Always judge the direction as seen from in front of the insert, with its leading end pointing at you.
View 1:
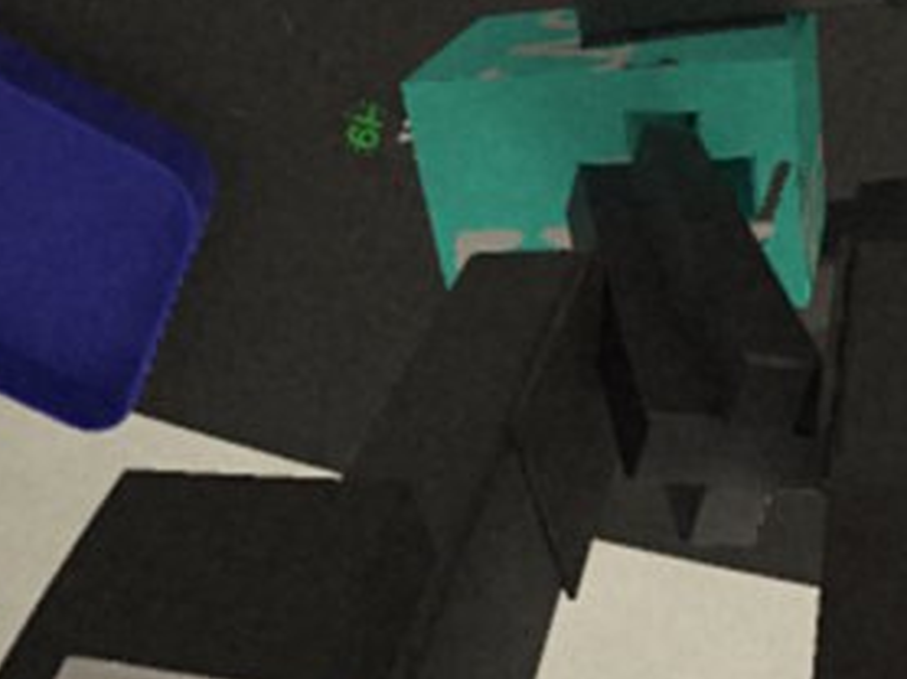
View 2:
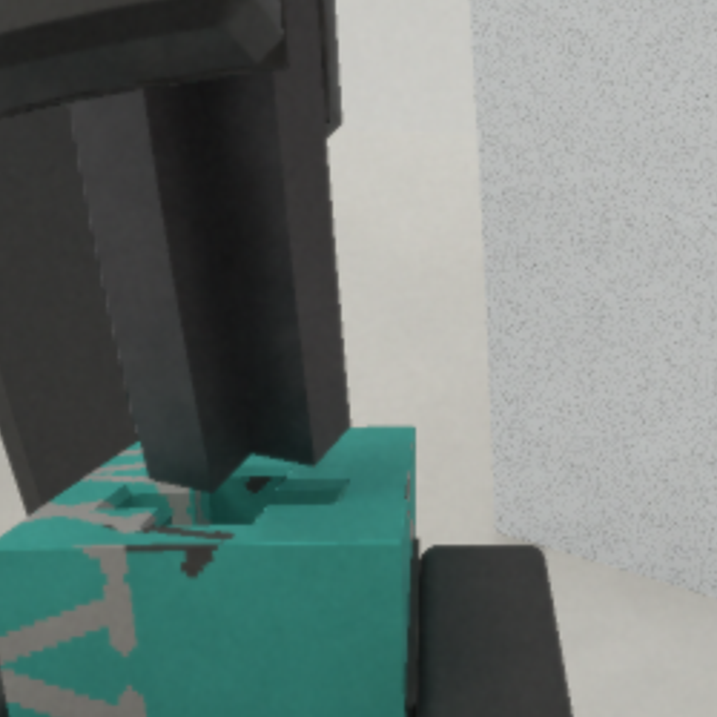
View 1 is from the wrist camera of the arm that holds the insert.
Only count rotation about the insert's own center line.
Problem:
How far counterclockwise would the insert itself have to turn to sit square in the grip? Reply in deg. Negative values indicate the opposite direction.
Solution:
-23
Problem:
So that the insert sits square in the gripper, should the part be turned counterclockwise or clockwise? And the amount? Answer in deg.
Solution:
23 degrees clockwise
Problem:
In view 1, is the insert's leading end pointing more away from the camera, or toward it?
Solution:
Away
